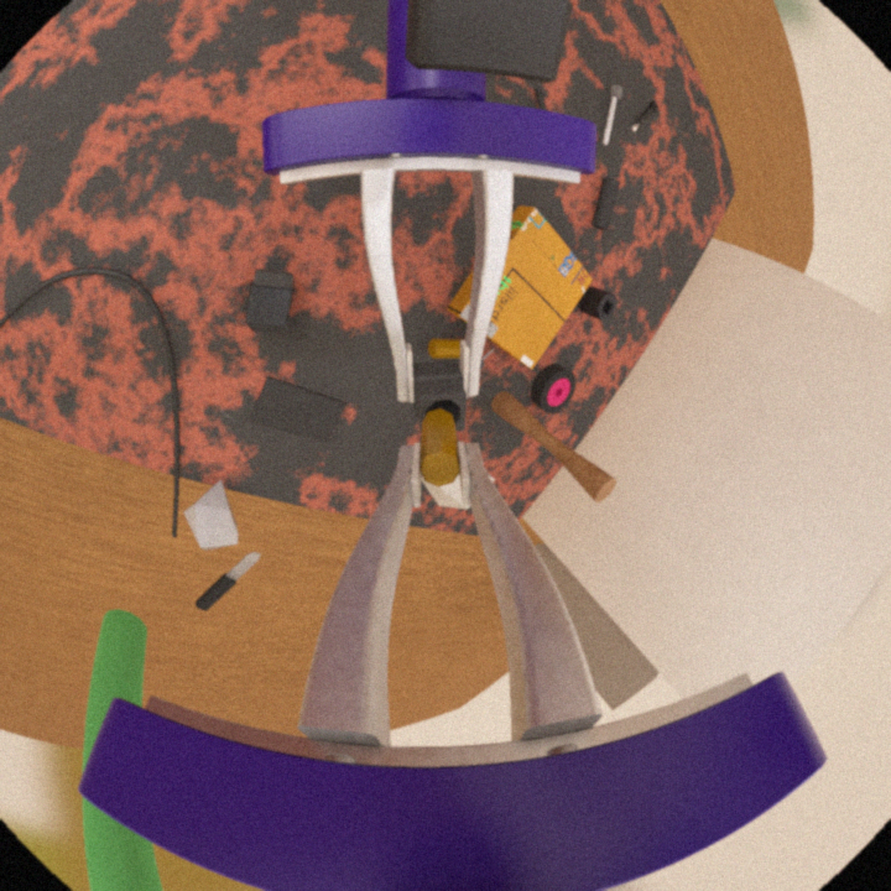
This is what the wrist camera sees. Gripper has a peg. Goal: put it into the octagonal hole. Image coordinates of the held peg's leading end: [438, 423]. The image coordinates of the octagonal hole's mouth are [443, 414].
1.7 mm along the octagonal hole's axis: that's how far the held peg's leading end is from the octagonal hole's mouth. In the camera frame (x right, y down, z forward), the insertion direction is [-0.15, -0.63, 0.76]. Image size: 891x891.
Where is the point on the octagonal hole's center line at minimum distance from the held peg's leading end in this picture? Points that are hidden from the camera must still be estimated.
[443, 416]
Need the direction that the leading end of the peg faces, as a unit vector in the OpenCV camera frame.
[-0.03, -0.46, 0.89]
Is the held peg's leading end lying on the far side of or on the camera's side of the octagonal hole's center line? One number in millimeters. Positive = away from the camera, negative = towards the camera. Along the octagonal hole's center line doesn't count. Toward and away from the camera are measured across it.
2.9
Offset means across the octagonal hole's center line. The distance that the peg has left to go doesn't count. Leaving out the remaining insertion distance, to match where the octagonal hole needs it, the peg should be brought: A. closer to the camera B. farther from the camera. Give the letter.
A
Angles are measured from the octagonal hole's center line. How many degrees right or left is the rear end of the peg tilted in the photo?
4° left.
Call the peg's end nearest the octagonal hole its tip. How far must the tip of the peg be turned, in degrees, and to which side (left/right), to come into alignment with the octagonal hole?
4 degrees, left
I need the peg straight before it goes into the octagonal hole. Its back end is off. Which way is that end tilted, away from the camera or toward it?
Toward the camera.
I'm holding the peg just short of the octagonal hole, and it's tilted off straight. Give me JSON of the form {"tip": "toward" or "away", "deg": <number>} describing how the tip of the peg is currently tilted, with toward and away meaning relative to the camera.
{"tip": "away", "deg": 13}
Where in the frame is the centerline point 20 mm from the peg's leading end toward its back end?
[439, 442]
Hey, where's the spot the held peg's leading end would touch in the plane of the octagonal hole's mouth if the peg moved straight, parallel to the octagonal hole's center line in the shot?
[438, 421]
